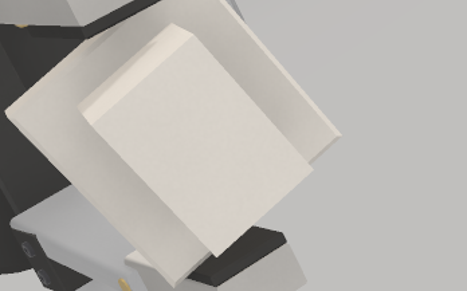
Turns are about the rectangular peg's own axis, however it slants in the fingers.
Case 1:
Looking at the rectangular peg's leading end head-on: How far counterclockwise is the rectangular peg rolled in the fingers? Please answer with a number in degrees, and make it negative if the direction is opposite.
16
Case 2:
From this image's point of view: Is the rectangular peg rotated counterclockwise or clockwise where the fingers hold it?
Counterclockwise
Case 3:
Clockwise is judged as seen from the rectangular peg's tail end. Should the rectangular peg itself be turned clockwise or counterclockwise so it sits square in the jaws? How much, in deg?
16° counterclockwise
